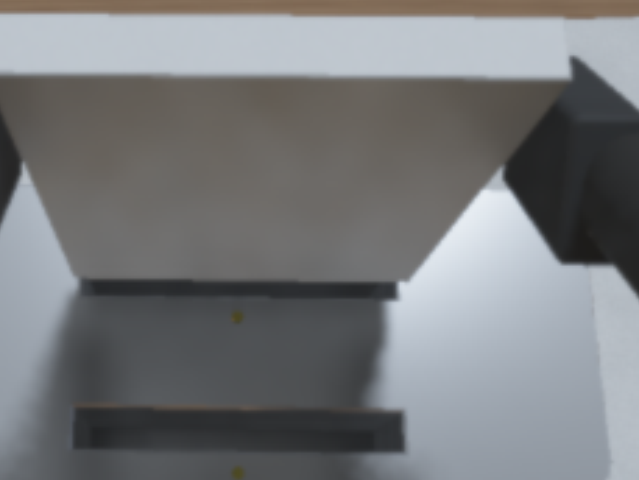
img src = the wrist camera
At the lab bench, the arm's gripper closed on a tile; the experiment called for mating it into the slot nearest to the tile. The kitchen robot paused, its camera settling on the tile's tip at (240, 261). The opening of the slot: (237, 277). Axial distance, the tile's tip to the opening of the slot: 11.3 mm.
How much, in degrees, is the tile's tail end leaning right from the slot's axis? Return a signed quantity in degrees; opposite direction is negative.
0
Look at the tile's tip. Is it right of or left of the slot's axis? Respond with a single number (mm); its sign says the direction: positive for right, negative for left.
0.1
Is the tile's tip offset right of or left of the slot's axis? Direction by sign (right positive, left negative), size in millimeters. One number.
0.1
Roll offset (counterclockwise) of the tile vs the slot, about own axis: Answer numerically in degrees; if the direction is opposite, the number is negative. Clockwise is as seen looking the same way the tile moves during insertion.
0
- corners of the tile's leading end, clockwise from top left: (75, 240), (406, 245), (408, 282), (74, 278)
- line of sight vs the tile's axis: 14 deg
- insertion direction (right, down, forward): [0.02, 0.37, 0.93]
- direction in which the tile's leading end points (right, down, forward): [0.02, 0.37, 0.93]
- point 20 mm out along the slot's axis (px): (241, 248)
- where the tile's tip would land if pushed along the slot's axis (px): (238, 277)
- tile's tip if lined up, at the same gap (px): (239, 261)
